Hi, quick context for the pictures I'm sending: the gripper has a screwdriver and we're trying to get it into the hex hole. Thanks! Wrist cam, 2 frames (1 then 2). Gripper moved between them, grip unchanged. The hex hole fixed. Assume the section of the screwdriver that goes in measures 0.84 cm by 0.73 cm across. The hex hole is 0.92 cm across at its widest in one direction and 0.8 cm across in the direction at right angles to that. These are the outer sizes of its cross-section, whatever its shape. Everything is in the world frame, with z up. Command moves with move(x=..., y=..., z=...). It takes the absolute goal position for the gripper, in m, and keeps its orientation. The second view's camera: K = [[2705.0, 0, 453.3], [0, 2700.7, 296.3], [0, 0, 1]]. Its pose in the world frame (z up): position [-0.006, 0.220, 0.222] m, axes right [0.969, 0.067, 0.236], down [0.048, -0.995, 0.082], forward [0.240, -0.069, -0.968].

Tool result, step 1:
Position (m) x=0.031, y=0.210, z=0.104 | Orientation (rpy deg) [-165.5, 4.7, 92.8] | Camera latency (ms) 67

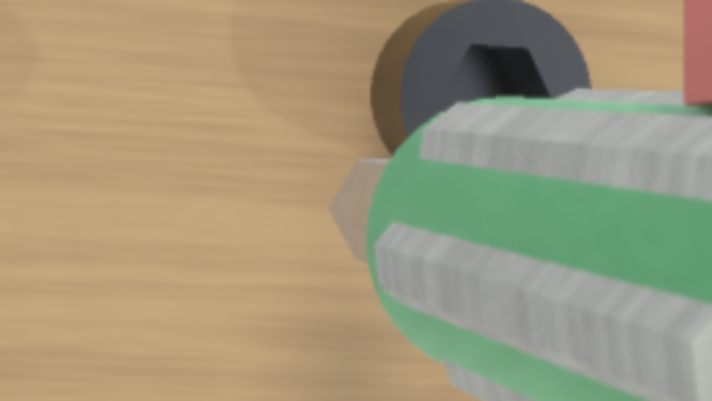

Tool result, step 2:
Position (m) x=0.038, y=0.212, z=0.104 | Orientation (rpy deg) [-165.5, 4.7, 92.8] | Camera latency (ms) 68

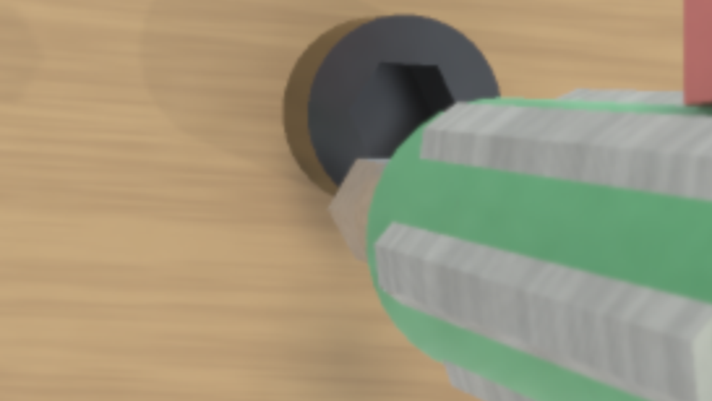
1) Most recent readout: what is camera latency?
68 ms
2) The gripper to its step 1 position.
move(x=0.031, y=0.210, z=0.104)
